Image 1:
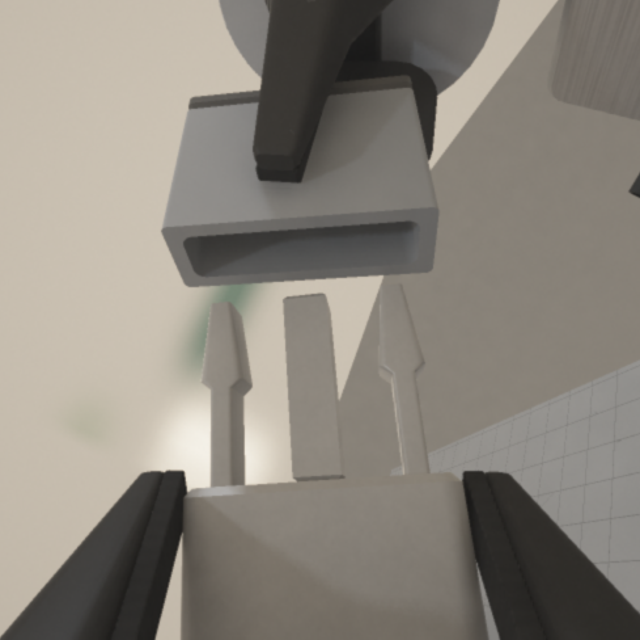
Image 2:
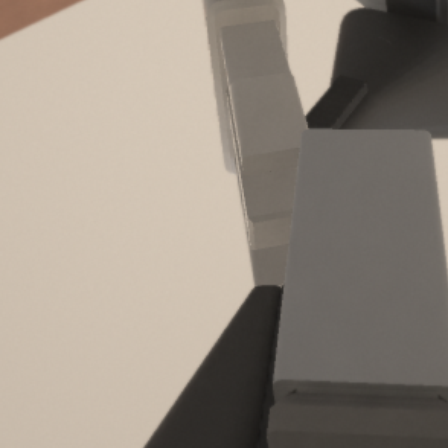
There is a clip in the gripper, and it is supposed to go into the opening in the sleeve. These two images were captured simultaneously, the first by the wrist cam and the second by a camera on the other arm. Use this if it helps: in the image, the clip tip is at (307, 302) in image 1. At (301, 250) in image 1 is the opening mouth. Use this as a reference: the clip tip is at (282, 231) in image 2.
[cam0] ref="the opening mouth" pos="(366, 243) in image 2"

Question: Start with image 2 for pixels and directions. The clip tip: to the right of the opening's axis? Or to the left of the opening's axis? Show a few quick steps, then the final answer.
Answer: Tip at (282, 231), opening at (366, 243)
Gap along the axis ≈ 1.5 mm
Pushed straight in, it lands at (281, 242)
Its miss has a component of 84.7 px left
Scale that way ≈ 8.99 px/mm
Offset = 84.7 / 8.99 = 9.4 mm
Answer: Left
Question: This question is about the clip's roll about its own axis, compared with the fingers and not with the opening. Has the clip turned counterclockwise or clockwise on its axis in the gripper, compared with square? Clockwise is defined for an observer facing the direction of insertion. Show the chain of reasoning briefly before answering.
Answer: Across its tip, its midline runs from (249, 237) to (314, 225)
Square in the fingers, that would run from (250, 239) to (314, 223)
So it's rolled about 6° counterclockwise
Answer: Counterclockwise
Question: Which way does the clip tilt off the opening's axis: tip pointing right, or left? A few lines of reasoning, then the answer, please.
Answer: Tip at (282, 231)
30 mm back along its center line: (247, 68)
If it were straight, that would be at (302, 69)
The difference has a component of 54.6 px left
At about 6.61 px/mm, that's 54.6 / 6.61 = 8.3 mm
Its back end leans asin(8.3 / 30) = 16° that way, so its tip points right
Answer: Right
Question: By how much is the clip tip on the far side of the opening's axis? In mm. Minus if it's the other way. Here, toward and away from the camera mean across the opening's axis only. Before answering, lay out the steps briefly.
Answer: Image 2: tip at (282, 231), opening at (366, 243)
Image 1: tip at (307, 302), opening at (301, 250)
Let g be the gap along the axis, d the offset away from image 2's camera, and s the offset to the right in image 2
s ≈ -9.4 mm
In image 2 it looks 1.1 mm out along the axis: 0.79 g - 0.61 d - 0.05 s = 1.1
In image 1 it looks 0.9 mm across the axis (right is positive): -0.98 d - 0.19 s = 0.9
Solving: g = 1.5 mm, d = 0.9 mm
Answer: +0.9
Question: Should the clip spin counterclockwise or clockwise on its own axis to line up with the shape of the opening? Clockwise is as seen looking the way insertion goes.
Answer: Clockwise
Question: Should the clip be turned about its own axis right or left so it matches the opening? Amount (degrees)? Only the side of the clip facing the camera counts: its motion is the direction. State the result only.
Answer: 2° left
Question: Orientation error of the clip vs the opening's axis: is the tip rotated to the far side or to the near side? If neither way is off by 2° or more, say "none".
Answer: none
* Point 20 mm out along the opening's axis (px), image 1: (300, 395)
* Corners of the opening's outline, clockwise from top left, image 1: (180, 237), (420, 220), (417, 263), (196, 277)
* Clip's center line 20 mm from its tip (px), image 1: (318, 454)
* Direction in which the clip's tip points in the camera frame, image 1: [-0.05, -0.91, 0.42]
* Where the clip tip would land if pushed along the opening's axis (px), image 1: (307, 293)
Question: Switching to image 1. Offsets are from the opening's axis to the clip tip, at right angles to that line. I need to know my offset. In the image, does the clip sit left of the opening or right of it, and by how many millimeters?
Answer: Right of it, 0.8 mm
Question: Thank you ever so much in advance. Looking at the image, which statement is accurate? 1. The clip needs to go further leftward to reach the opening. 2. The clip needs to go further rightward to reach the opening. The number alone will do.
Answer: 1
